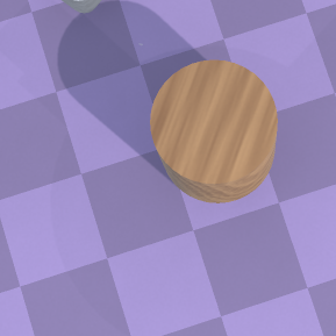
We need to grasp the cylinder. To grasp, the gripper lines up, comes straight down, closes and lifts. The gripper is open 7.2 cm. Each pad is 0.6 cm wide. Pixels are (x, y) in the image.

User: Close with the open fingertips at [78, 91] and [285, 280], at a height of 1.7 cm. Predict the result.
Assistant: A finger catches its edge, and pushes it aside.
